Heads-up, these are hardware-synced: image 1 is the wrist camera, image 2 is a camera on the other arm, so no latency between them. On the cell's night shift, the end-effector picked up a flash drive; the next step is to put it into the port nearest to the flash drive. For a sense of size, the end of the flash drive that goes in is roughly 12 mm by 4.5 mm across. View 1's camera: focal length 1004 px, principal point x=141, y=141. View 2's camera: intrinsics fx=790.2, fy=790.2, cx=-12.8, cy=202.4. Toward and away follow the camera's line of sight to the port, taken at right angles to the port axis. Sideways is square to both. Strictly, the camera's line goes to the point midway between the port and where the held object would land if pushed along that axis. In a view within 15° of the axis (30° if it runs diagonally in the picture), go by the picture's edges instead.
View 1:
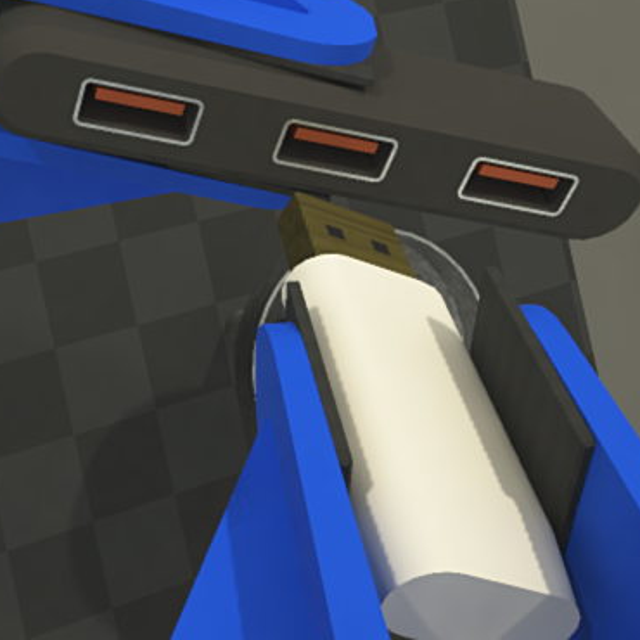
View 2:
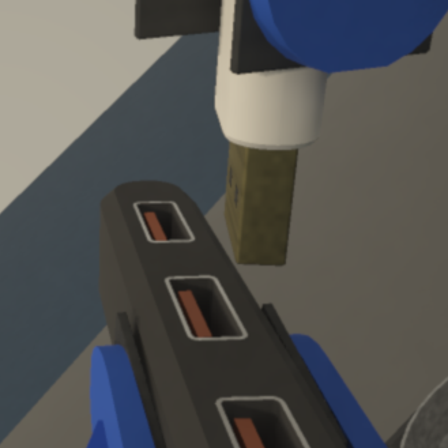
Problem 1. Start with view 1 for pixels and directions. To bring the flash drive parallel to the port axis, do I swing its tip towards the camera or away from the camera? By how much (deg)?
0°
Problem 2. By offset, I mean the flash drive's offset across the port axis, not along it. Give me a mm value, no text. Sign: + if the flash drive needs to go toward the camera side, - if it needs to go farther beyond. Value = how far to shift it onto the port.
3.2
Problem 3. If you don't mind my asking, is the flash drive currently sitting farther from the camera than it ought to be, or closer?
farther
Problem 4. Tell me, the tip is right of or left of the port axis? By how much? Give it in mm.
left, 2.9 mm
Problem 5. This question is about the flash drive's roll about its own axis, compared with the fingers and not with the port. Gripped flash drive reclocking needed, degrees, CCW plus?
+27°
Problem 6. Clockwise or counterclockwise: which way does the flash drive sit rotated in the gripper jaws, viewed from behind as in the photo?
Clockwise
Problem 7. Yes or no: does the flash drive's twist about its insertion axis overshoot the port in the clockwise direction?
Yes
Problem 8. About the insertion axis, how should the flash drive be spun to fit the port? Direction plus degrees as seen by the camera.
CCW 9°
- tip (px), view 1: x=334, y=222
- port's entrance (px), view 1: x=335, y=151
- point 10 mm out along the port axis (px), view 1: x=357, y=203
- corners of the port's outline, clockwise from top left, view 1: x=289, y=121, x=395, y=142, x=379, y=179, x=274, y=159
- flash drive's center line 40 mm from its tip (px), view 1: x=457, y=552
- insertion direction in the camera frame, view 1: [-0.06, -0.53, 0.85]
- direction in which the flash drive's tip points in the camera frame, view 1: [-0.06, -0.53, 0.85]
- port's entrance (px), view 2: x=203, y=306
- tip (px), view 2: x=252, y=239
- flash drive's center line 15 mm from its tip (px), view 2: x=266, y=93
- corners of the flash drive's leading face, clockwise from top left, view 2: x=223, y=215, x=267, y=217, x=286, y=267, x=235, y=265
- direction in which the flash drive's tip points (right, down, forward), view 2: [0.04, 0.93, 0.37]
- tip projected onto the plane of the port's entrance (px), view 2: x=246, y=306
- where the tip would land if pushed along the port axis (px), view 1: x=319, y=182
